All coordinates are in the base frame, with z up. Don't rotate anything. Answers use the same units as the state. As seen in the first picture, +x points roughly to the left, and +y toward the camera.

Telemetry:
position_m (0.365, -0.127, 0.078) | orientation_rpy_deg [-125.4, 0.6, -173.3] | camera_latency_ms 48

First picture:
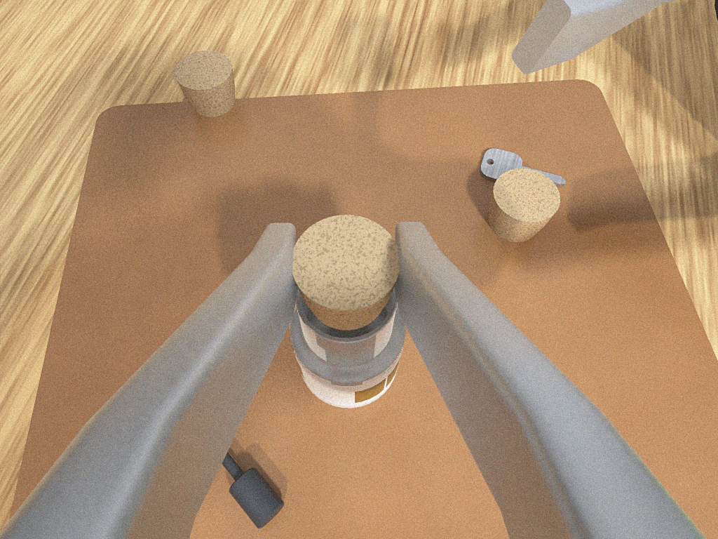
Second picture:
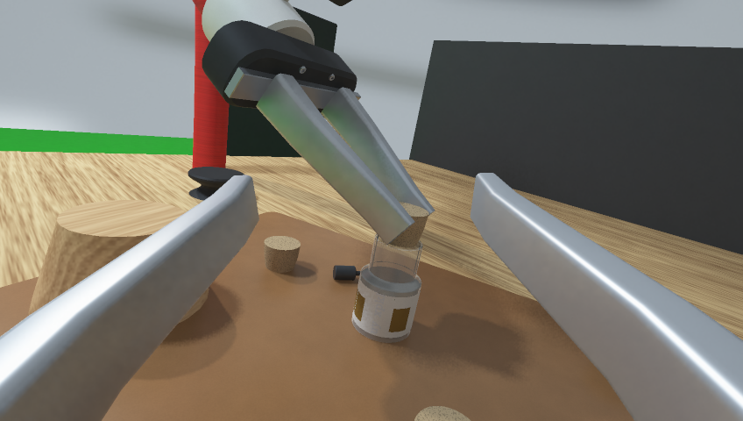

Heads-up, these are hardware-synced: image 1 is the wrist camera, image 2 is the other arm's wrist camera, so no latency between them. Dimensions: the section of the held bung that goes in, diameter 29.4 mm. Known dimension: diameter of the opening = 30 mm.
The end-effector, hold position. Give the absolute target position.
(0.365, -0.127, 0.078)

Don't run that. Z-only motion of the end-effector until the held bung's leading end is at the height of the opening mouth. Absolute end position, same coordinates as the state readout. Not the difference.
(0.365, -0.127, 0.078)
